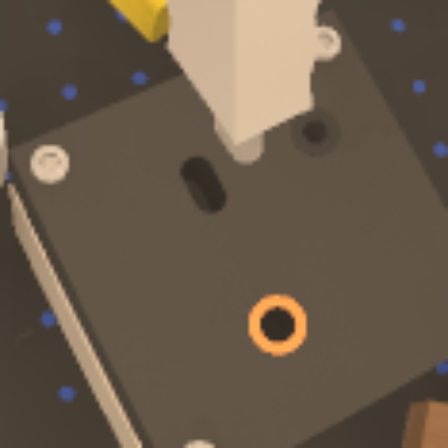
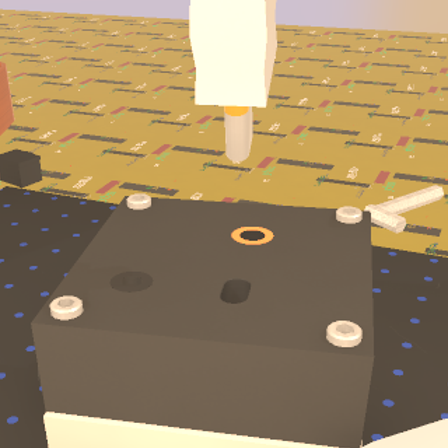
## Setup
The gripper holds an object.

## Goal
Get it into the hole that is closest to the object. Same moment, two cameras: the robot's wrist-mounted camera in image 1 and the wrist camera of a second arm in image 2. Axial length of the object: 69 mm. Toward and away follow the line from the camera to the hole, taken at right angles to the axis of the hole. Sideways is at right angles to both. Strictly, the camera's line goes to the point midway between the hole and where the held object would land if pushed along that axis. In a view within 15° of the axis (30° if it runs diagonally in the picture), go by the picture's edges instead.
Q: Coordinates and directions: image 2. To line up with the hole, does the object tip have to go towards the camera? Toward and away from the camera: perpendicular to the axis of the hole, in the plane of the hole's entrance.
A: yes

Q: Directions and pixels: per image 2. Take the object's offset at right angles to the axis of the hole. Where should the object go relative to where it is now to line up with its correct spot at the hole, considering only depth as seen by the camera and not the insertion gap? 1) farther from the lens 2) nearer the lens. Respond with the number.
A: 2

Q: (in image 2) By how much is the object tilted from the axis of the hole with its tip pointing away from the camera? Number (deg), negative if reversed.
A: 19

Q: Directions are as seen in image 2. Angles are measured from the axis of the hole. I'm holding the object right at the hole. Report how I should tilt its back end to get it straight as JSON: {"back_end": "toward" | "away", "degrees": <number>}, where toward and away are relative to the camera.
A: {"back_end": "away", "degrees": 19}
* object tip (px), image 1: (237, 140)
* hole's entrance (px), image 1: (203, 184)
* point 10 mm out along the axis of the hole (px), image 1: (212, 168)
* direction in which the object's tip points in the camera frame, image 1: [0.00, 0.62, 0.78]
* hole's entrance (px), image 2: (235, 290)
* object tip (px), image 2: (239, 146)
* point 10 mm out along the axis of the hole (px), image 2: (236, 247)
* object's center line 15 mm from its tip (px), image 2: (237, 75)
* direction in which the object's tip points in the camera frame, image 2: [0.08, 0.62, 0.78]
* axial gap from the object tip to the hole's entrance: 30.4 mm
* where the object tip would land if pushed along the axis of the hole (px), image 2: (236, 287)
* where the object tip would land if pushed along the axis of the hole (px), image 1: (207, 191)

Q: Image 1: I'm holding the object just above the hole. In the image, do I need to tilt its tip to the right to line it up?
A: No

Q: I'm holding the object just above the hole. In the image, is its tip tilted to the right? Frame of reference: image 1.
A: Yes
